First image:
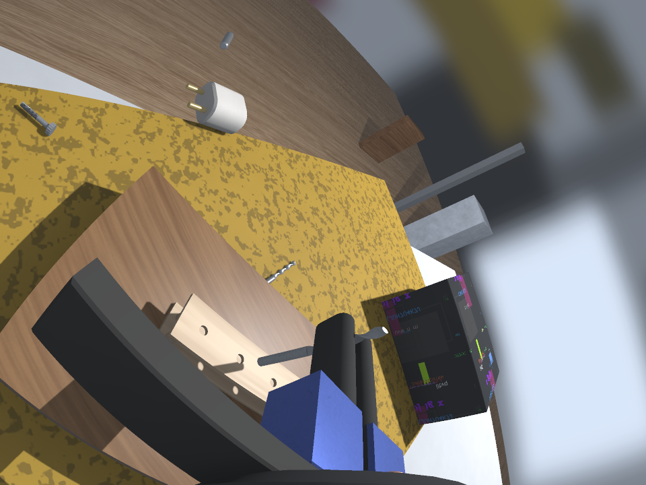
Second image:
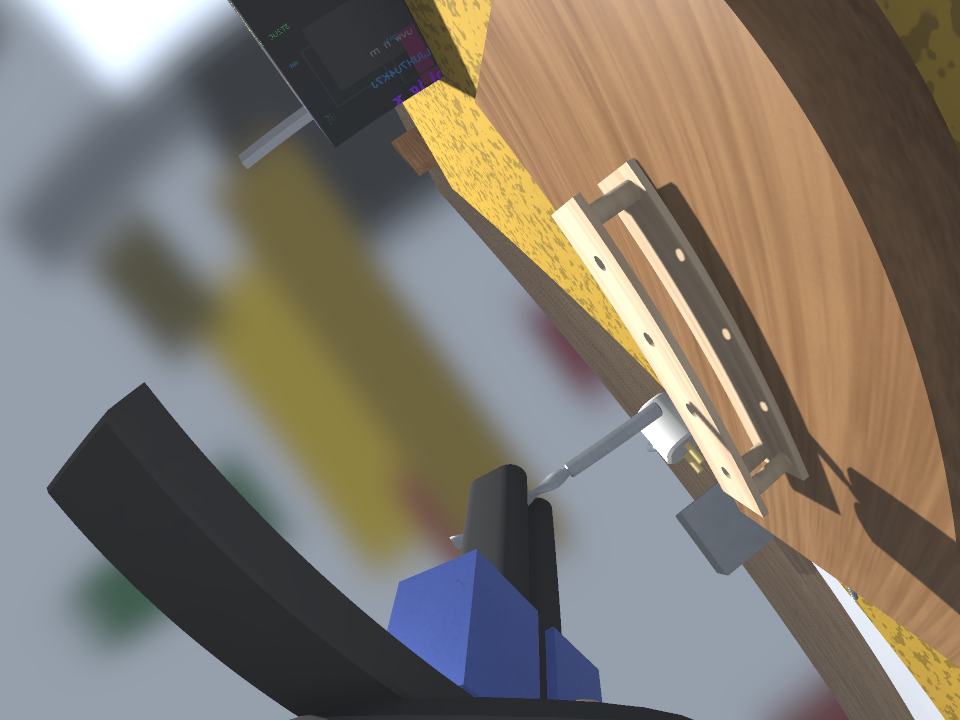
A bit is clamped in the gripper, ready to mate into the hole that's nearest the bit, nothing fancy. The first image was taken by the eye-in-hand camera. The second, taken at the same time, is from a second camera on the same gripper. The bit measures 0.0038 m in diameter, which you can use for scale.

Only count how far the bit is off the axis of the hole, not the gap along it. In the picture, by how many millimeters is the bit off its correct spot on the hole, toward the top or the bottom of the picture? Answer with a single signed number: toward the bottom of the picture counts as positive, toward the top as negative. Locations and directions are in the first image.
+3.1 mm

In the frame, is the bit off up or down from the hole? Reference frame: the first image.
down

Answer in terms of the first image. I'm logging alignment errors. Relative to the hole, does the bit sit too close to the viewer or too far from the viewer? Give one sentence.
It sits too far from the viewer.

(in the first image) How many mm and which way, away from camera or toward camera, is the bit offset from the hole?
4.6 mm away from the camera.

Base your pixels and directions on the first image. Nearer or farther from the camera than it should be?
farther

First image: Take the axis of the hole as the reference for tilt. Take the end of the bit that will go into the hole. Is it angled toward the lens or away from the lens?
Toward the lens
